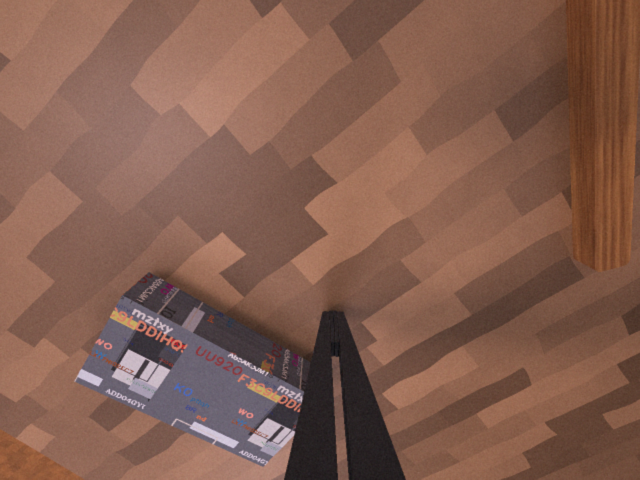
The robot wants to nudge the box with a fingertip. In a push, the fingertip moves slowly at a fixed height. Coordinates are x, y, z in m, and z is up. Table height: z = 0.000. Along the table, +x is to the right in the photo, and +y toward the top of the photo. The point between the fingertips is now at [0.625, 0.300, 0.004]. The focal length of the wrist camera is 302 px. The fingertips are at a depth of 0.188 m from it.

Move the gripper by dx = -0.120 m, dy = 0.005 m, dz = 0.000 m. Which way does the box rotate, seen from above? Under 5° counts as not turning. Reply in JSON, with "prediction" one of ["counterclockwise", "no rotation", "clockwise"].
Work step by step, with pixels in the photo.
The push goes from [332, 316] to [138, 309].
In the photo, it goes mostly left.
The center of mass is at [209, 375]. Projected to the push's height, it's at [214, 364].
The push's line passes above the center of mass.
Pushing left, above the center of mass, turns it counterclockwise.
Answer: {"prediction": "counterclockwise"}
